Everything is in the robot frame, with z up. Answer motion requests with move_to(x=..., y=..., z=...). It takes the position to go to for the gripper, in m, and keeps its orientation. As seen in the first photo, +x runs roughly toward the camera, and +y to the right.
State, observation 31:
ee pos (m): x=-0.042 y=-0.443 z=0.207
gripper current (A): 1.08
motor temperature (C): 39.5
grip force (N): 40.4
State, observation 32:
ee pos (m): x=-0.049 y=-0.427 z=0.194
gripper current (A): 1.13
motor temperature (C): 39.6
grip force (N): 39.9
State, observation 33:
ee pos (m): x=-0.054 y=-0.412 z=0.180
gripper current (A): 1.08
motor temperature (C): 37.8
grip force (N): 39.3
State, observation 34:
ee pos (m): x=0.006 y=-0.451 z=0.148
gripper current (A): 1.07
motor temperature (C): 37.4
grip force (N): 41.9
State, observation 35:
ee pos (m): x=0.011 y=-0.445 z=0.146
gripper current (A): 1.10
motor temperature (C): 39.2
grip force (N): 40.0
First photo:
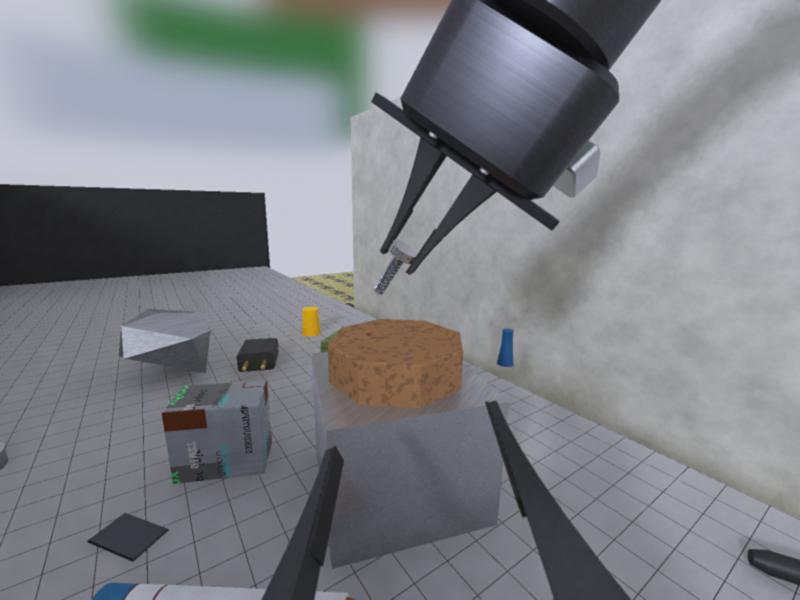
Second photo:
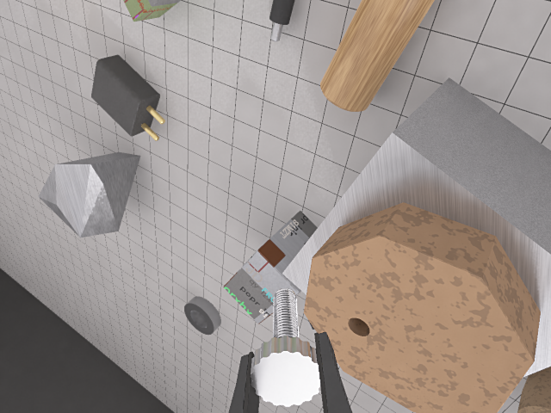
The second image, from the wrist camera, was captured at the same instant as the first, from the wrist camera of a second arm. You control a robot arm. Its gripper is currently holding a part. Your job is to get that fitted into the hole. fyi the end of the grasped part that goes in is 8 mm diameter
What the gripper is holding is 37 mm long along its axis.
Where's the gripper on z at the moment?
0.146 m

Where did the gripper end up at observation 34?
x=0.006 y=-0.451 z=0.148
